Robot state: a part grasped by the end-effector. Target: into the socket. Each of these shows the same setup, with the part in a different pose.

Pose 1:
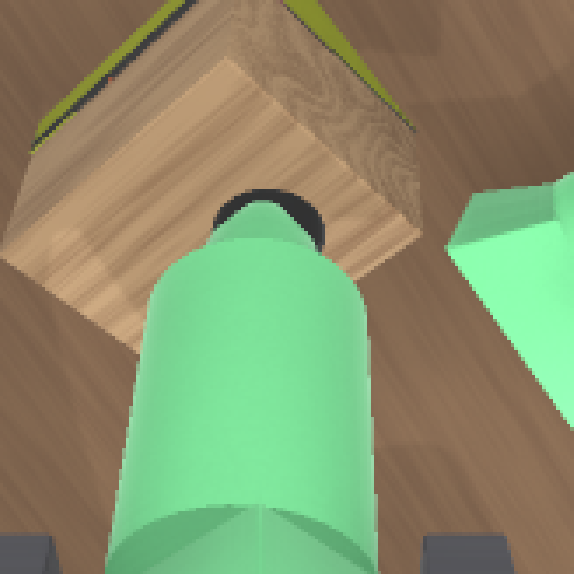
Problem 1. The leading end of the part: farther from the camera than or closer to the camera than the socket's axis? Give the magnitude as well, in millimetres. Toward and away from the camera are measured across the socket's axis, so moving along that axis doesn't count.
6.2 mm closer
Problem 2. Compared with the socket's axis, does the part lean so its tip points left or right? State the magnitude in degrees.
0.7 deg left
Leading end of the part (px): (263, 221)
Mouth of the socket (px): (269, 234)

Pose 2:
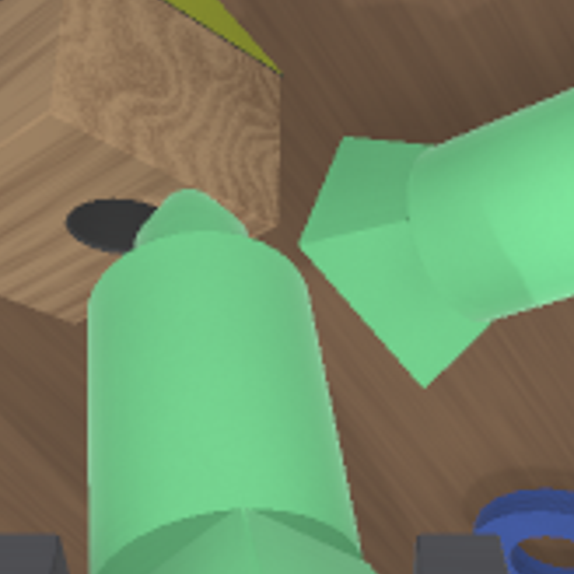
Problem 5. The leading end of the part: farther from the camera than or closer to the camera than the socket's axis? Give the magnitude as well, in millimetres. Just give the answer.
11.9 mm closer
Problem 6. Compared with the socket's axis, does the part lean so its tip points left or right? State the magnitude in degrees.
5.3 deg left
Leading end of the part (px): (188, 209)
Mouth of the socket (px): (123, 228)

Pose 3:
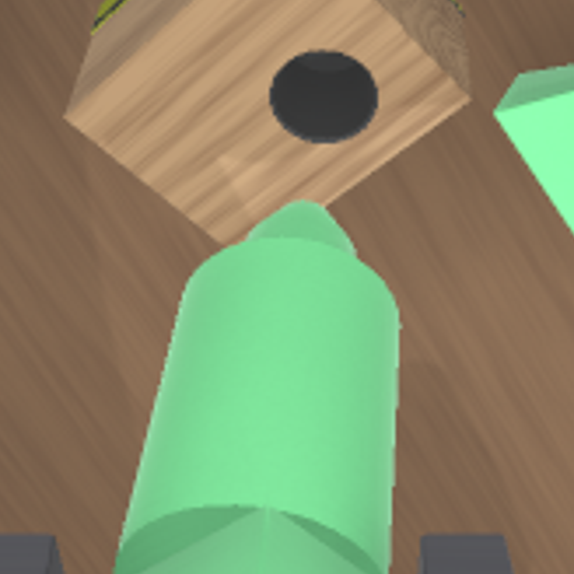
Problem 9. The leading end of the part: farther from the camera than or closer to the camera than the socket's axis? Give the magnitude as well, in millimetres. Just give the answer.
4.5 mm farther
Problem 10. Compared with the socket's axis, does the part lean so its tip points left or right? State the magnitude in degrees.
2.7 deg right
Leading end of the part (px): (304, 220)
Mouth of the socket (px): (323, 98)

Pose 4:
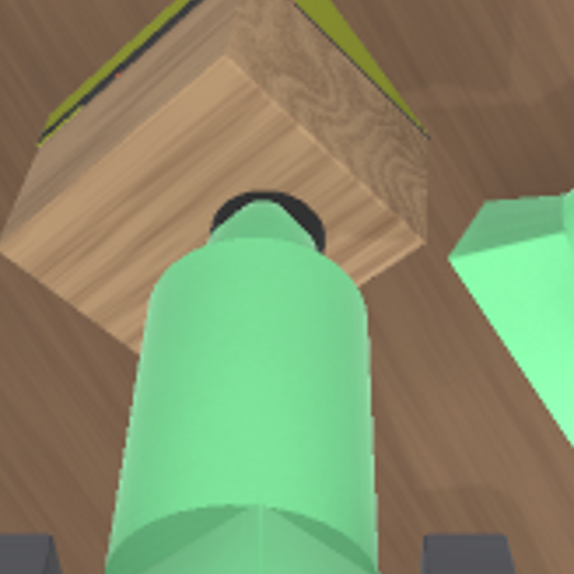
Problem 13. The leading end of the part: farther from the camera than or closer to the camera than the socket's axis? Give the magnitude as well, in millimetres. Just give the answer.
4.2 mm closer
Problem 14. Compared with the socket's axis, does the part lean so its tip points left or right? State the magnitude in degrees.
3.9 deg left
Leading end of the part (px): (263, 221)
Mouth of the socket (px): (268, 237)

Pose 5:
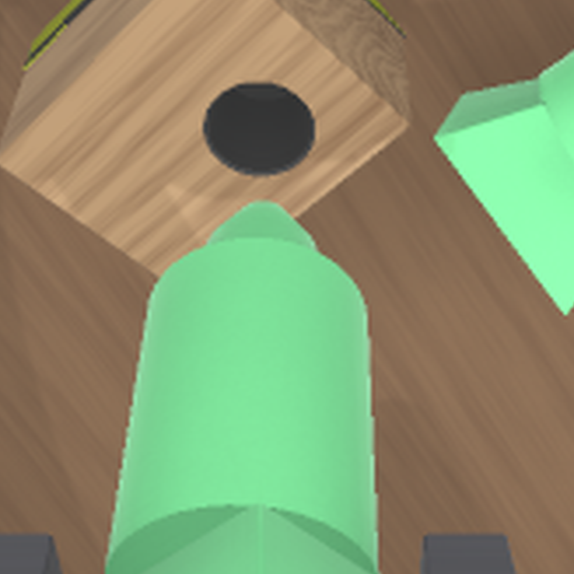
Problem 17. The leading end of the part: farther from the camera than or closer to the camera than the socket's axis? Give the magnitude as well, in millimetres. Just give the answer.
3.8 mm farther
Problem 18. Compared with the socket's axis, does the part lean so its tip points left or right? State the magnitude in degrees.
0.0 deg
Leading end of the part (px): (263, 221)
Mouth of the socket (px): (259, 130)

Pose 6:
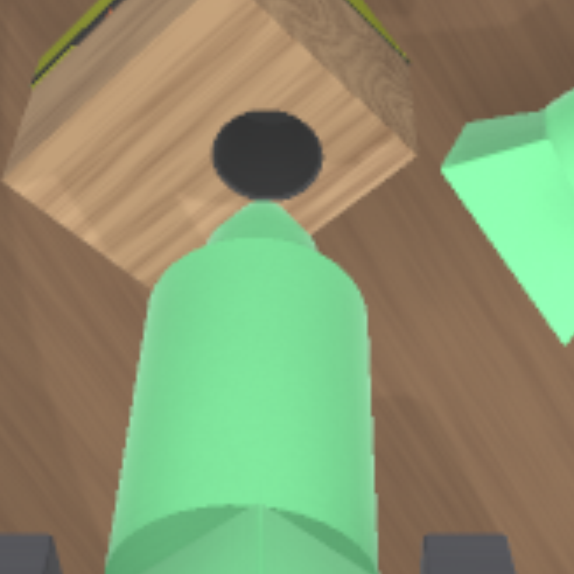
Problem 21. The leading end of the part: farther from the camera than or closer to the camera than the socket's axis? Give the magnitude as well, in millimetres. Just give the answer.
0.0 mm
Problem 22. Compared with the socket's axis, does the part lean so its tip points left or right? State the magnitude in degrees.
0.0 deg
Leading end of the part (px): (263, 221)
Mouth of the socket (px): (267, 157)
